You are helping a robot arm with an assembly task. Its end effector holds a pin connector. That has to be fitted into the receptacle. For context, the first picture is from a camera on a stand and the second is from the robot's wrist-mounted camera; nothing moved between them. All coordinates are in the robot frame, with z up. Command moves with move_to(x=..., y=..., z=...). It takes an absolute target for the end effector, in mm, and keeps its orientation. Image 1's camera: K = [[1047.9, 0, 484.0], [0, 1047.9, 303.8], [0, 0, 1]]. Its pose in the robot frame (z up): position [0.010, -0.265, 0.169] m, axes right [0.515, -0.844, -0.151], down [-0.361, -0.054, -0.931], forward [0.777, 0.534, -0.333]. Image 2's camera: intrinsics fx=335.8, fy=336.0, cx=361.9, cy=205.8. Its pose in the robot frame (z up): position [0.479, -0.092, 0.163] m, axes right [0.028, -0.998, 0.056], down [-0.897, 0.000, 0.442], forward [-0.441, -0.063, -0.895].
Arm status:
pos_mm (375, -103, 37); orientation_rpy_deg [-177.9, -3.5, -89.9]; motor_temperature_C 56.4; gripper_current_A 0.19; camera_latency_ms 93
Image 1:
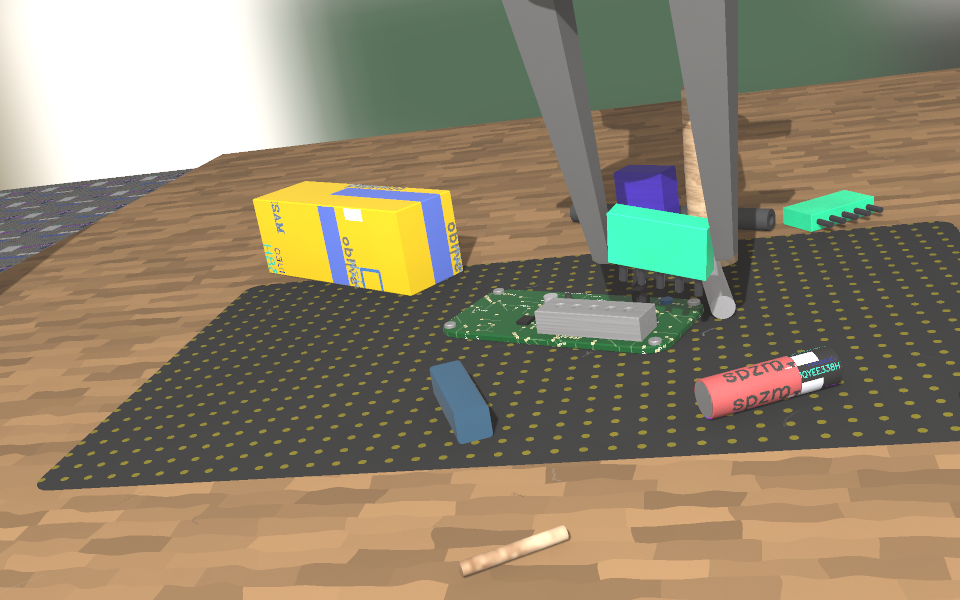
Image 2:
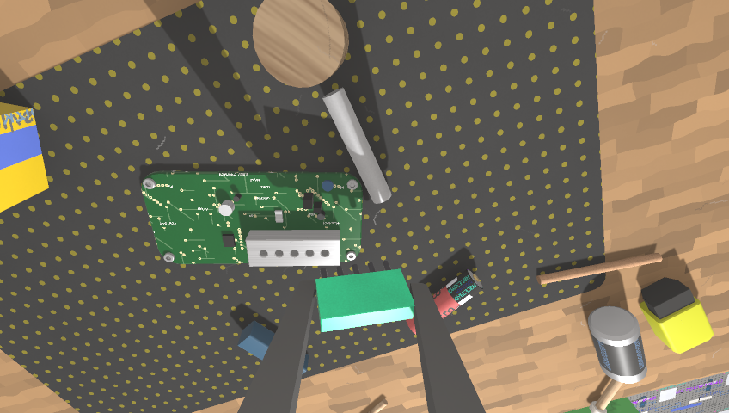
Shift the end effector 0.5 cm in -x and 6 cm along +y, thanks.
move_to(x=370, y=-43, z=37)
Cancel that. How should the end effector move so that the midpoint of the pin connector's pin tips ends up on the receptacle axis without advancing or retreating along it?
move_to(x=376, y=-71, z=37)
